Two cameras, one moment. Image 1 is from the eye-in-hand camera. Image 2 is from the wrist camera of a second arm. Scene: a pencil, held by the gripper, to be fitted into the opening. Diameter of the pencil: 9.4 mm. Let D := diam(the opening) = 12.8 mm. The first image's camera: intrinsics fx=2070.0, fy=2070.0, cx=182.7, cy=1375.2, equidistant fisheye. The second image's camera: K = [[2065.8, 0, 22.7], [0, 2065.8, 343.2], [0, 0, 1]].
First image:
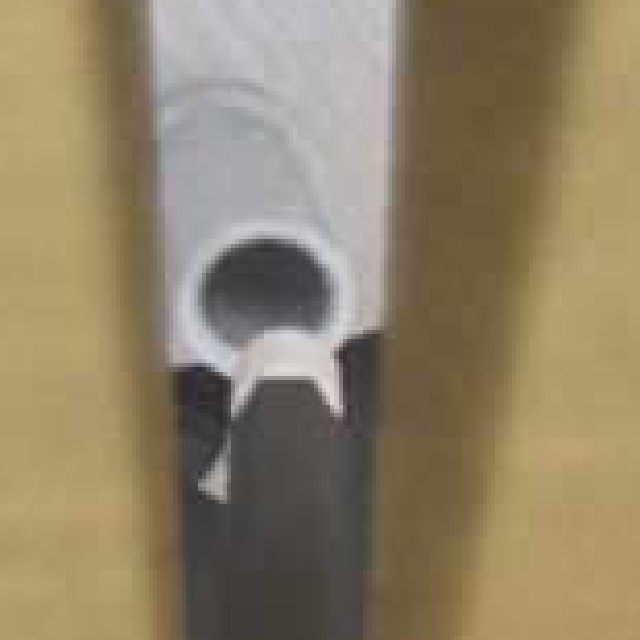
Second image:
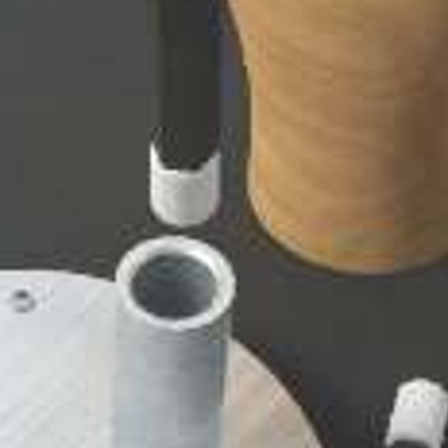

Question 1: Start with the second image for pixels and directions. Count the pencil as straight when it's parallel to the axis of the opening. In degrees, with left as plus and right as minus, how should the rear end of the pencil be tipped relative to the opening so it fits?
-2°
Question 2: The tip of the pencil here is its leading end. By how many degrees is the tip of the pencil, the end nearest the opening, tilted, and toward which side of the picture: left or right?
2° to the right
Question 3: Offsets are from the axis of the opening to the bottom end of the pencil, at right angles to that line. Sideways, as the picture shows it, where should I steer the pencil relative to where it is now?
Further left
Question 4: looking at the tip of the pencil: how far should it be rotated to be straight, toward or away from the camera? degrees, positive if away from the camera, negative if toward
-8°
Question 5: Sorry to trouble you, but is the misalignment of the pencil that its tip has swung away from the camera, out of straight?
Yes
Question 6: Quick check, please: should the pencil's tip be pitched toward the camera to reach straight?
Yes
